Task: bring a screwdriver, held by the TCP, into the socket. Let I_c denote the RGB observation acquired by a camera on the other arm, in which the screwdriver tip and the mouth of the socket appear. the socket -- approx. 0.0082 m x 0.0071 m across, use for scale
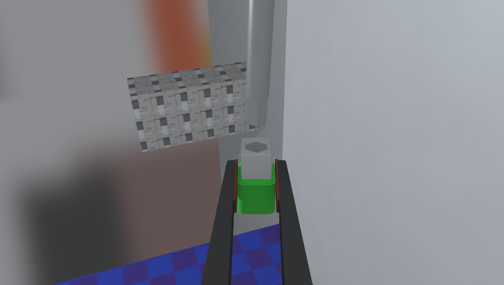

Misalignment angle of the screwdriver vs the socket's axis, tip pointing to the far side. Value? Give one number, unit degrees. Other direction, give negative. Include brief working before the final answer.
If it were straight, the screwdriver would be seen about 63° from end-on
It's seen about 63° from end-on
Its rear end leans 63 - 63 = 0°
Answer: 0

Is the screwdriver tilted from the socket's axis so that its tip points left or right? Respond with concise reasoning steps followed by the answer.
Tip at (256, 122)
30 mm back along its center line: (259, 33)
If it were straight, that would be at (256, 33)
The difference has a component of 3.9 px right
At about 3.31 px/mm, that's 3.9 / 3.31 = 1.2 mm
Its rear end leans asin(1.2 / 30) = 2° that way, so its tip points left
Answer: left

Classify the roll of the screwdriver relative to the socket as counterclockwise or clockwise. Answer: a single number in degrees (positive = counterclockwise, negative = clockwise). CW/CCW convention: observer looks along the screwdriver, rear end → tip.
+2

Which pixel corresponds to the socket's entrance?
(256, 145)

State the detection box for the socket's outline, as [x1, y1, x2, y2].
[246, 140, 266, 151]

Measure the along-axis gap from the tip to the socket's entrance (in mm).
9.6 mm

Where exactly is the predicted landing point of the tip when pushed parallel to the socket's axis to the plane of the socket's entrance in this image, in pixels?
(256, 146)

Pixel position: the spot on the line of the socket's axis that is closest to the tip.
(256, 121)

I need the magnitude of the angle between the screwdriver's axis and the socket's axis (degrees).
2°
